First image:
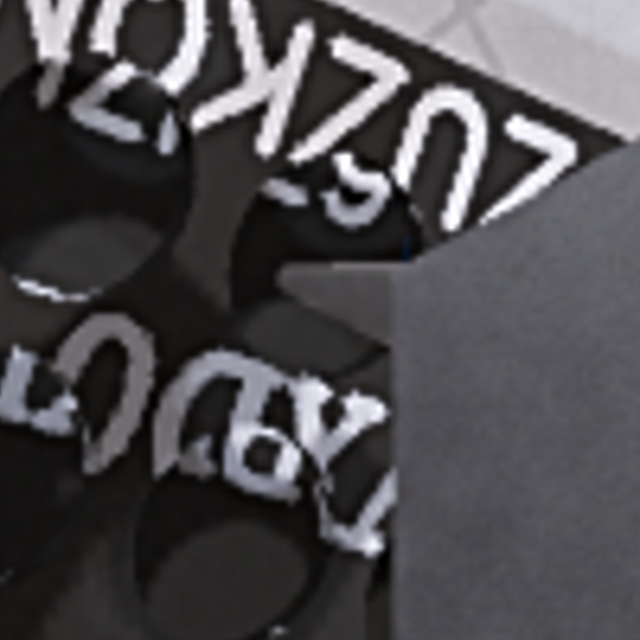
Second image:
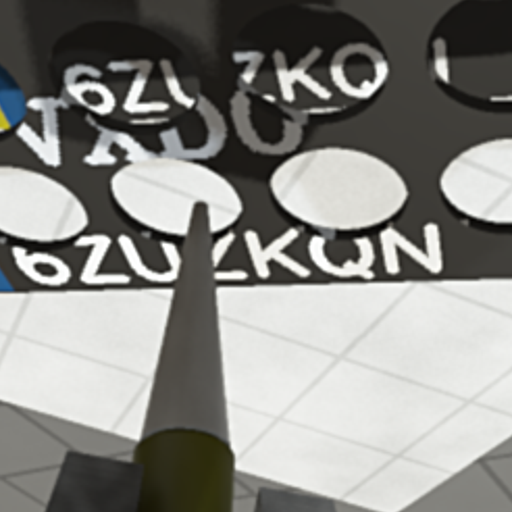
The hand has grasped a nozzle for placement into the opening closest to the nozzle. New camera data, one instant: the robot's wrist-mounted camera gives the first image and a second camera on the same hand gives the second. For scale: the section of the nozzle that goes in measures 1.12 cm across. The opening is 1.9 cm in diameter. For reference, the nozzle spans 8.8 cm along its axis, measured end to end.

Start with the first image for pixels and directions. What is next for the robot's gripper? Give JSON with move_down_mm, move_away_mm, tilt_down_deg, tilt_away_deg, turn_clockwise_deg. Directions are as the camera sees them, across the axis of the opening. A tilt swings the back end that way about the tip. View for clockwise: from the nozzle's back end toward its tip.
{"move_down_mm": -1.7, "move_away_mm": 4.8, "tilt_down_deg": 2, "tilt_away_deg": 5, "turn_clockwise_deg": 0}
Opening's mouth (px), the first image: (330, 268)
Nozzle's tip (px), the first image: (291, 279)
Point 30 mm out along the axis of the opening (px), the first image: (554, 331)
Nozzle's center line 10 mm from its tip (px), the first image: (351, 293)
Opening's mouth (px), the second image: (175, 204)
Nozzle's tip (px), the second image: (200, 205)
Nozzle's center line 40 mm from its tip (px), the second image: (183, 466)
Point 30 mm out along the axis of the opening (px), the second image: (138, 385)
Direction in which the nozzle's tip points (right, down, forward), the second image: [0.01, -0.85, 0.52]
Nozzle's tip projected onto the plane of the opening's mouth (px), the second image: (203, 193)
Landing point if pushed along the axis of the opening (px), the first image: (276, 274)
